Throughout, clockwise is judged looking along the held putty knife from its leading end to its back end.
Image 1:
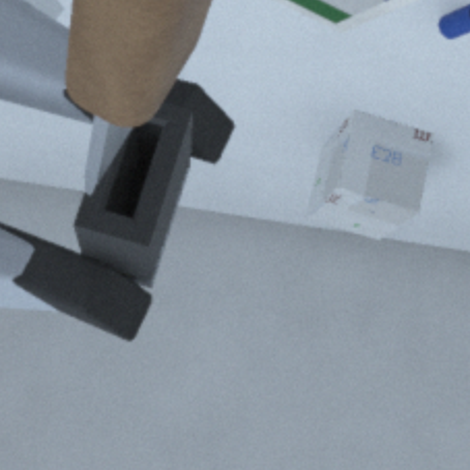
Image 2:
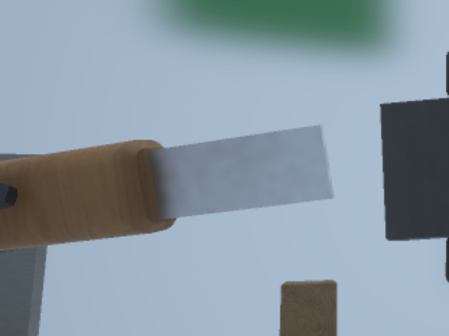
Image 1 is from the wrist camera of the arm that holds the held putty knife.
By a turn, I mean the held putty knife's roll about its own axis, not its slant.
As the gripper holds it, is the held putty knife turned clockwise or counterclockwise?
counterclockwise
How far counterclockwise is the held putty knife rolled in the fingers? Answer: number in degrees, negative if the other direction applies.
29
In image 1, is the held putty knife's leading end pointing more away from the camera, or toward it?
away
